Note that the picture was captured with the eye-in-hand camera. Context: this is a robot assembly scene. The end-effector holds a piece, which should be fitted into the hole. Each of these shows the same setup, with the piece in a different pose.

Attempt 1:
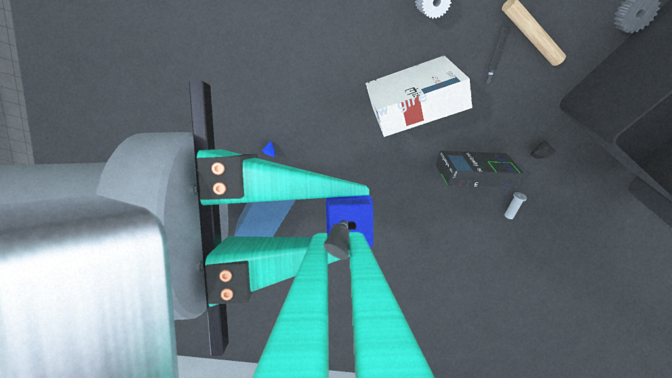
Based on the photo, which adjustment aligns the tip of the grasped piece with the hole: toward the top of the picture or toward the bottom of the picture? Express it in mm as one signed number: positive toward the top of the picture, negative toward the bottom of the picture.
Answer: -3
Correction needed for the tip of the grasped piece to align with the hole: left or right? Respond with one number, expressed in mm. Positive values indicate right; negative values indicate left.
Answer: 3
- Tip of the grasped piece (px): (343, 224)
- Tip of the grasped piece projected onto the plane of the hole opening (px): (343, 220)

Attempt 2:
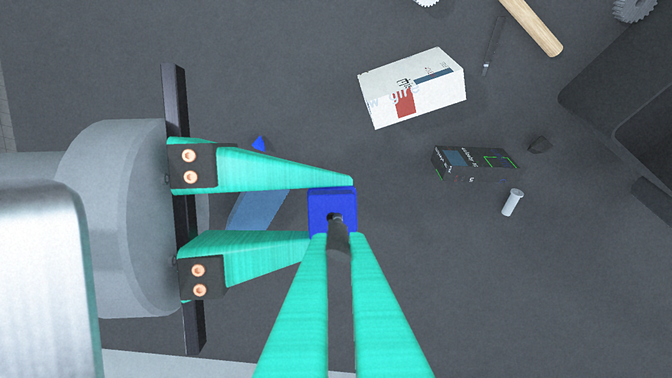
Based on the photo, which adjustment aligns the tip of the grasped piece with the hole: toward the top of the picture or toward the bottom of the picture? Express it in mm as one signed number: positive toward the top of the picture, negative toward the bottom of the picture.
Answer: 0
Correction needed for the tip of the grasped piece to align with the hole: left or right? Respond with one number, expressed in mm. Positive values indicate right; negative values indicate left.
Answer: -2
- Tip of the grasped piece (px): (337, 217)
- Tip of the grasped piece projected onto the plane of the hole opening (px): (337, 216)

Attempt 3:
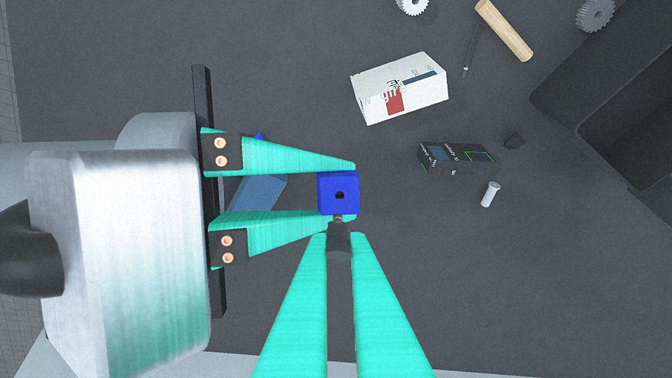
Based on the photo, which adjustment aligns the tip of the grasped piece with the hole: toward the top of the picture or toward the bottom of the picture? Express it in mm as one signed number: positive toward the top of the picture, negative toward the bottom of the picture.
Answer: 5
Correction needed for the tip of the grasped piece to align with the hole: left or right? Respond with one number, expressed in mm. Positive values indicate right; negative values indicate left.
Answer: 2
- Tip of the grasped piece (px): (337, 217)
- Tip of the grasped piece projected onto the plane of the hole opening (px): (334, 205)

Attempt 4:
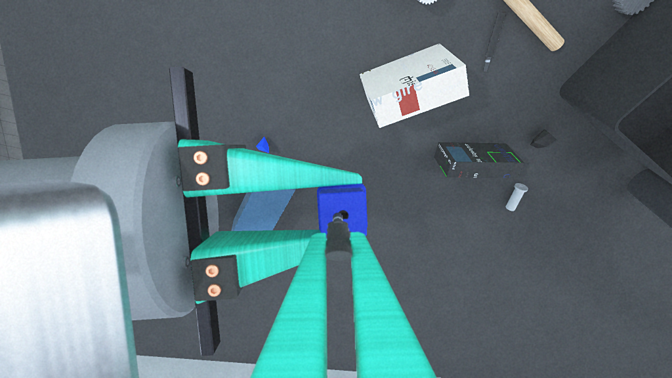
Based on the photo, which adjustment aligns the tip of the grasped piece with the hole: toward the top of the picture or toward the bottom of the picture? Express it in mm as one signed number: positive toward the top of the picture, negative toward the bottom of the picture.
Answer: 0
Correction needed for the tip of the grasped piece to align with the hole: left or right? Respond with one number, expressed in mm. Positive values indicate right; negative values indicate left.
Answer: 2
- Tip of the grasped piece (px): (337, 217)
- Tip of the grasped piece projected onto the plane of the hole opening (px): (337, 216)

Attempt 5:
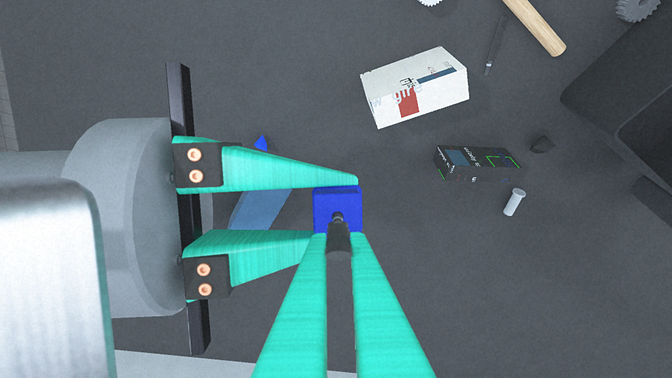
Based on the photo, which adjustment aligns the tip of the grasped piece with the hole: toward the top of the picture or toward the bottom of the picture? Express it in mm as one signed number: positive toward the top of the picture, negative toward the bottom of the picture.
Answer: 0
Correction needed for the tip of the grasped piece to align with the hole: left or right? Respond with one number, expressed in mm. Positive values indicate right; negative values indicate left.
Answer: 0
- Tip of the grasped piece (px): (337, 217)
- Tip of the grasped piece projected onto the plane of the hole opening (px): (337, 217)
